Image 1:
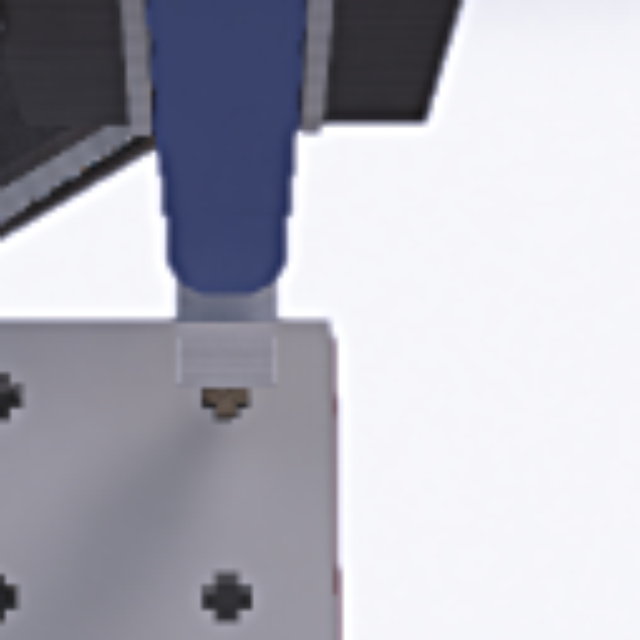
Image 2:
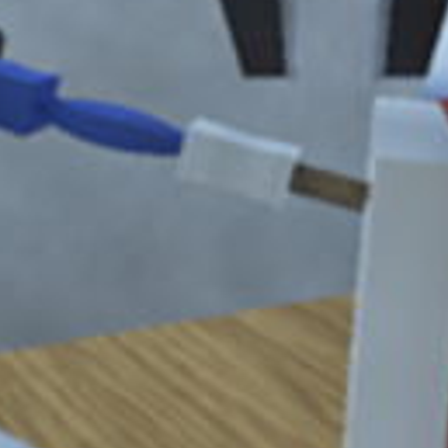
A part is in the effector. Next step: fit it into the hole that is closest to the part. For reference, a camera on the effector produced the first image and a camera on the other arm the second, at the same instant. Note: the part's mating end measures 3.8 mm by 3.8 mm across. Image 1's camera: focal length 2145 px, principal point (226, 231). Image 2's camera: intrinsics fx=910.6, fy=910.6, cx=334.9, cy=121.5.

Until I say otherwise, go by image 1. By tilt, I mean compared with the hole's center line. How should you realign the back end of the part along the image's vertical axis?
Tilt it down
